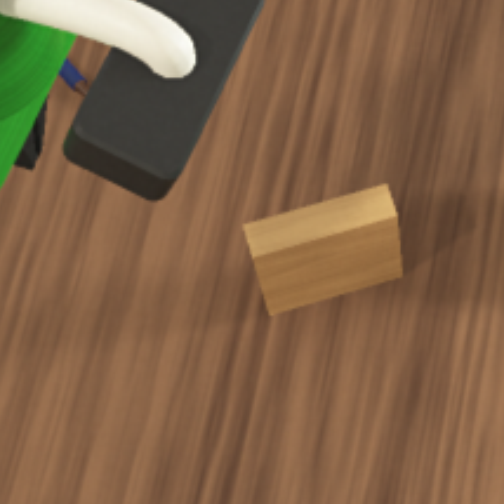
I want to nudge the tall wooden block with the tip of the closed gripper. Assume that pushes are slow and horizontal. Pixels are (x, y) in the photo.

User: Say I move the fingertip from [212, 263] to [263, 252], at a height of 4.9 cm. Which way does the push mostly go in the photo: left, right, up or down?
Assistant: right

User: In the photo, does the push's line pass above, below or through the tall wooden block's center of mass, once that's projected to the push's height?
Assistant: Through it

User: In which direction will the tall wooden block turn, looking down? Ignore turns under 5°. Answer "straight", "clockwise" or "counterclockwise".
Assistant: straight
